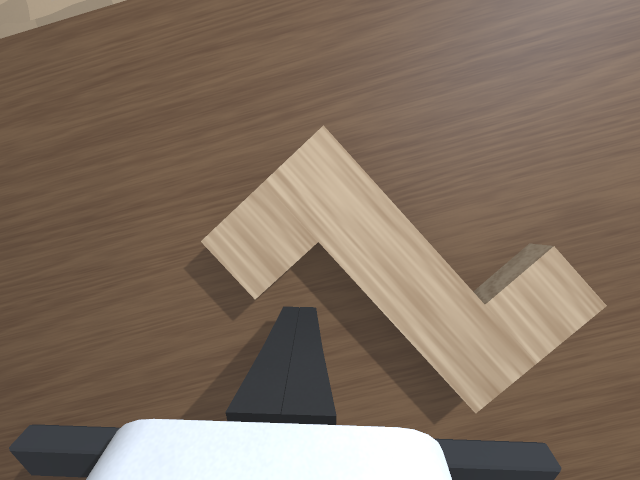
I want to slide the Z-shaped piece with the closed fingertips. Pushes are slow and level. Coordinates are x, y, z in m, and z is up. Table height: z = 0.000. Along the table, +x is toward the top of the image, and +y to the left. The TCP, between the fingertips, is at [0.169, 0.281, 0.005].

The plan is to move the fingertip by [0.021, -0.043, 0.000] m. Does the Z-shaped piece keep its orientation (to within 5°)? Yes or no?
Yes

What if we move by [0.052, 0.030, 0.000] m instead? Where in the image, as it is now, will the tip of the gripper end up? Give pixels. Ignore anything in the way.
[225, 189]

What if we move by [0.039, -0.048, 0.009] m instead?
[430, 222]

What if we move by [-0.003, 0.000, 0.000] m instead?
[300, 327]
